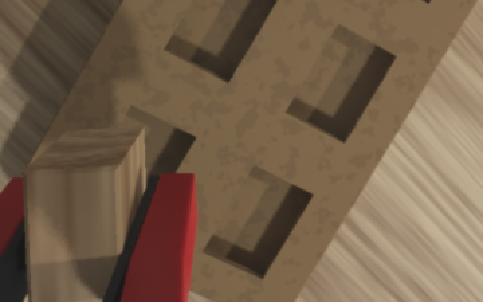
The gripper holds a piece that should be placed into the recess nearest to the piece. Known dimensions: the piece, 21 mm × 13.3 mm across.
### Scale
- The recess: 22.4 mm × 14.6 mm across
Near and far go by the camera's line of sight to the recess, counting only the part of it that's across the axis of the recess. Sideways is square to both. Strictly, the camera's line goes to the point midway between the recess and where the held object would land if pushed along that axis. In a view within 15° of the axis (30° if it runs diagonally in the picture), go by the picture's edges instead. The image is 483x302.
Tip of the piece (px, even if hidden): (108, 182)
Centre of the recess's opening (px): (137, 166)
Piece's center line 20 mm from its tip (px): (89, 212)
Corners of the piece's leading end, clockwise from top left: (72, 132), (140, 129), (143, 230), (76, 235)
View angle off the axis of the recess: 22 deg
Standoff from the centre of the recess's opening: 14 mm
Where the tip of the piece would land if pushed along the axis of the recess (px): (123, 158)

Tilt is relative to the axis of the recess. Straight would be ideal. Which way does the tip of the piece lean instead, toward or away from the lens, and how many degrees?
Away from the lens, 7°

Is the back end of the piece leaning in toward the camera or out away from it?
toward

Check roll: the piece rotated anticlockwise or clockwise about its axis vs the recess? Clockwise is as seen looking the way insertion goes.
Anticlockwise

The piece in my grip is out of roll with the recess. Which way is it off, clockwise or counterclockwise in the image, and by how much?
Counterclockwise, by 30°.
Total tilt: 7 deg
